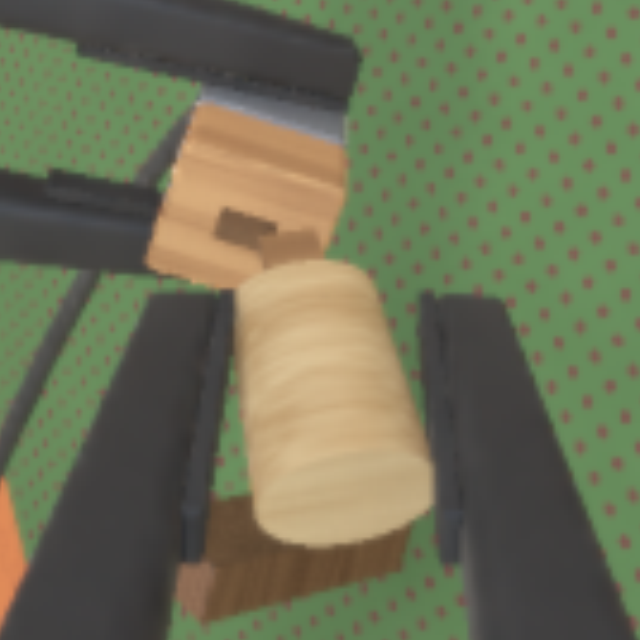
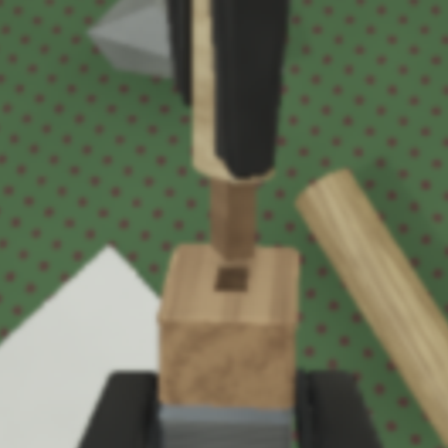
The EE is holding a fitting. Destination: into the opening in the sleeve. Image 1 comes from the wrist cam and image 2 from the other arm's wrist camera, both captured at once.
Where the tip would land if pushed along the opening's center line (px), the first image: (288, 241)
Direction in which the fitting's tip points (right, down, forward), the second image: [-0.02, 0.97, 0.25]
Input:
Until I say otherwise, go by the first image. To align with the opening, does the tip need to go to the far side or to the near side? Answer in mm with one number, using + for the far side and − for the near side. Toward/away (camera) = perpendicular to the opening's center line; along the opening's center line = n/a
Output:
-0.6
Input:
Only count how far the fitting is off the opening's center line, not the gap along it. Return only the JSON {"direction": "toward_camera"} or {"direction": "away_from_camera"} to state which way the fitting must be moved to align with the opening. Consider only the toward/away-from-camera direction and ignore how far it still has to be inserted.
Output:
{"direction": "toward_camera"}
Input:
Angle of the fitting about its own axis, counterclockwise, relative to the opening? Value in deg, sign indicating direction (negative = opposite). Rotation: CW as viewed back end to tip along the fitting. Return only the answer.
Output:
23.4
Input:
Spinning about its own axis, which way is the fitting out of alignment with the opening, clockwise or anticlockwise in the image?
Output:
It's out anticlockwise.
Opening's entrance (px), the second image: (232, 278)
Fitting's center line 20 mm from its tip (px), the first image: (318, 369)
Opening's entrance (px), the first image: (245, 230)
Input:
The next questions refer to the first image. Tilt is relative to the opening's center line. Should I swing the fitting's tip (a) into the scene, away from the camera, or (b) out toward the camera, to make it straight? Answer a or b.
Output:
a
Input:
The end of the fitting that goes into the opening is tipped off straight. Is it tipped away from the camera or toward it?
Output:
toward
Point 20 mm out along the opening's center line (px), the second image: (232, 99)
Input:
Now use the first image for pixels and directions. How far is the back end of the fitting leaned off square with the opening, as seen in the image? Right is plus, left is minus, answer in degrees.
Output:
9.4°
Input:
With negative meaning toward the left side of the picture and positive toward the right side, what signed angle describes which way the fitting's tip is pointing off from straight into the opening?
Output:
-9.4°
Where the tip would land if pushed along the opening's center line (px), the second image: (232, 259)
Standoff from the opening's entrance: 0.9 mm
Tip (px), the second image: (232, 252)
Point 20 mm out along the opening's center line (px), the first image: (228, 342)
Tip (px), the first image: (288, 245)
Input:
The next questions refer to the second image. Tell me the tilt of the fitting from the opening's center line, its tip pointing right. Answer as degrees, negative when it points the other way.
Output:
-0.3
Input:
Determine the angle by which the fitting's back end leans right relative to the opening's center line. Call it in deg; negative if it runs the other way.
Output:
0.3
